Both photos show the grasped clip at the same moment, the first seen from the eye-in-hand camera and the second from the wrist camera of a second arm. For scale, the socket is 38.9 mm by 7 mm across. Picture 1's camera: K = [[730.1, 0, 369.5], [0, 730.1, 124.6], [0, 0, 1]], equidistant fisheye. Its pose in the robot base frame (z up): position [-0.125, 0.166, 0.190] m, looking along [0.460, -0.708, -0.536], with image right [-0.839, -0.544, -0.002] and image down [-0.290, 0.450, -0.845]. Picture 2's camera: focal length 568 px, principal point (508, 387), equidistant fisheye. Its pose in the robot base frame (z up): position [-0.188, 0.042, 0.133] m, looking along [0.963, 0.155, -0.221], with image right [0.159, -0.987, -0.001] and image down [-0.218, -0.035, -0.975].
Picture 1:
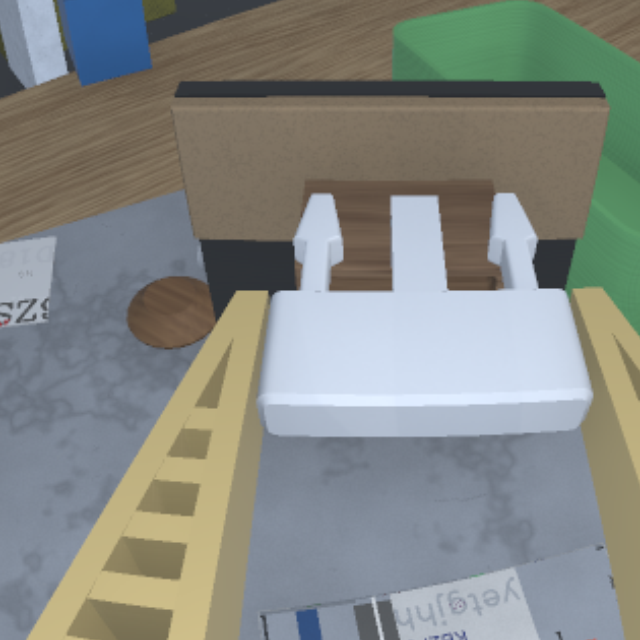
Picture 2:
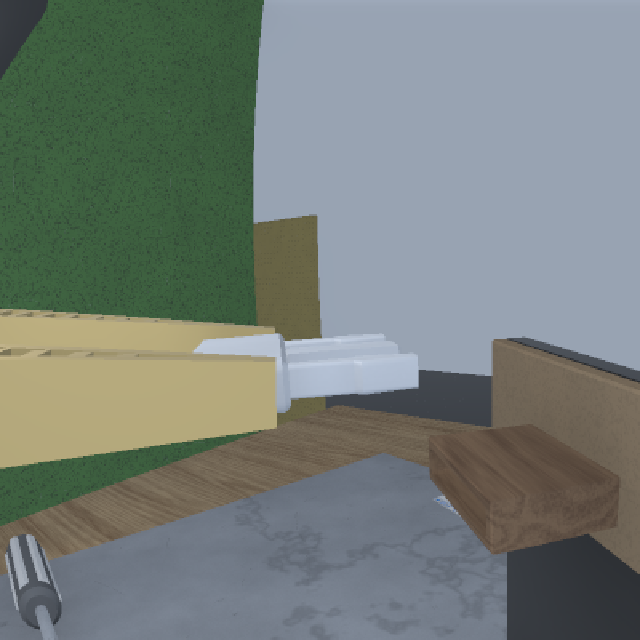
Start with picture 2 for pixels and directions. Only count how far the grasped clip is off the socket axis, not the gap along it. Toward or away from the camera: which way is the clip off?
Toward the camera
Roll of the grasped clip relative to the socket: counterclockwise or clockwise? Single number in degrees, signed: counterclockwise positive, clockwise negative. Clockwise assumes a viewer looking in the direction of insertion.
0
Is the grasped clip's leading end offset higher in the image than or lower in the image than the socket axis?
higher
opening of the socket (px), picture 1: (402, 289)
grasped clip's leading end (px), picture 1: (413, 208)
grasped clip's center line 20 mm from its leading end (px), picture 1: (419, 294)
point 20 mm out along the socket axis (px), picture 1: (405, 364)
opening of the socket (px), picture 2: (455, 488)
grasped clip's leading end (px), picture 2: (397, 357)
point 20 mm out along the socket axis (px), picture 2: (368, 501)
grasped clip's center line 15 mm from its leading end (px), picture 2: (325, 363)
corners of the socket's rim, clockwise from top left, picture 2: (430, 448), (485, 507), (486, 539), (431, 473)
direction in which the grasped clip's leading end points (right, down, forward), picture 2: [0.92, -0.09, 0.39]
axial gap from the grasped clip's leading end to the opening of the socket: 11.9 mm
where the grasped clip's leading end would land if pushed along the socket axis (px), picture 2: (452, 353)
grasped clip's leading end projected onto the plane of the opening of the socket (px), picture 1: (410, 166)
